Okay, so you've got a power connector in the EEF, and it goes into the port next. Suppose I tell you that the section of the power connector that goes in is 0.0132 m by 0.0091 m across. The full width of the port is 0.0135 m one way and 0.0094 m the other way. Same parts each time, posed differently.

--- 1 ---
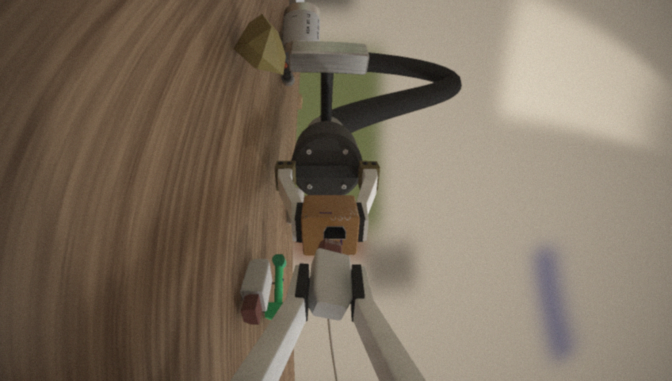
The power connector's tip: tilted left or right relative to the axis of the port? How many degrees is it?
2 degrees right
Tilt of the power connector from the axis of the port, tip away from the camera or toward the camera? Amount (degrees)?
0 degrees
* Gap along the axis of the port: 13.3 mm

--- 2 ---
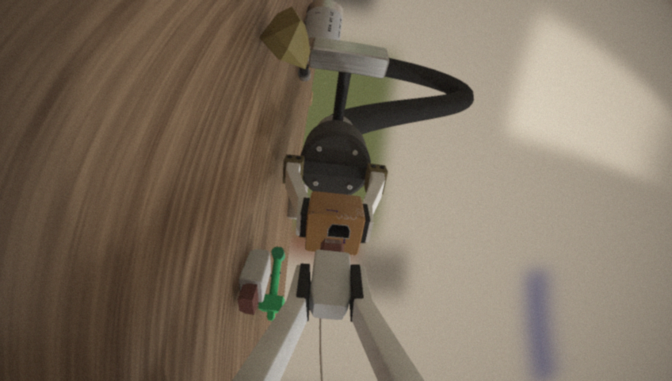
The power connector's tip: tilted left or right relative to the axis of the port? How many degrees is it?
1 degree right
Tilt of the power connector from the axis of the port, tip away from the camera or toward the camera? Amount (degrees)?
1 degree toward
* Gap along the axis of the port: 14.7 mm

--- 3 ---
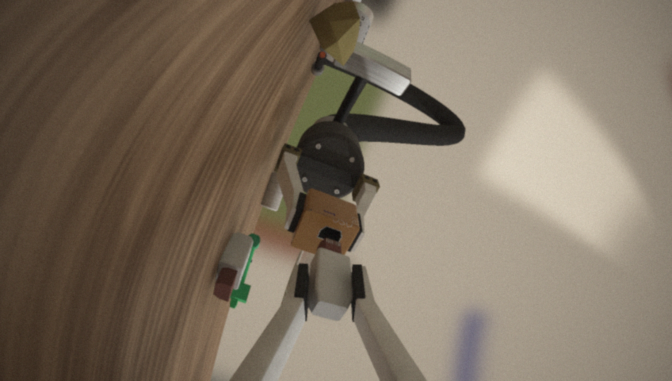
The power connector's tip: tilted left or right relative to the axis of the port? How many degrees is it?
0 degrees
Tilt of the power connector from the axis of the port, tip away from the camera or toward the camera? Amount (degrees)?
0 degrees
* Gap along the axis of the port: 11.2 mm

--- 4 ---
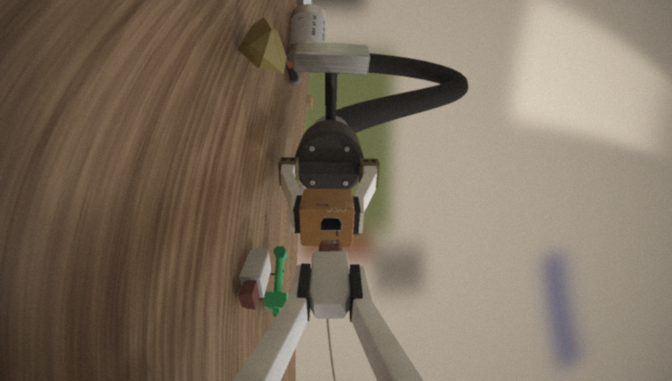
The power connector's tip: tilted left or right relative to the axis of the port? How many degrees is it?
0 degrees
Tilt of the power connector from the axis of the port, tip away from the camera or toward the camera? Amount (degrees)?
0 degrees
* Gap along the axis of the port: 22.9 mm

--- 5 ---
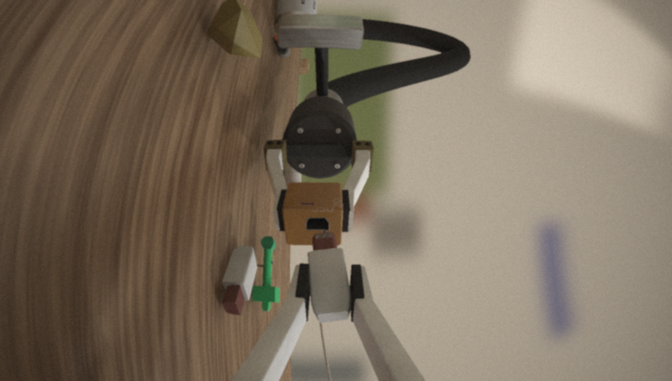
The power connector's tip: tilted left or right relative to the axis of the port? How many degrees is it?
6 degrees left
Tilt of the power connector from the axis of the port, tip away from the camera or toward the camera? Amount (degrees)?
7 degrees toward
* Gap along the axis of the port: 12.2 mm
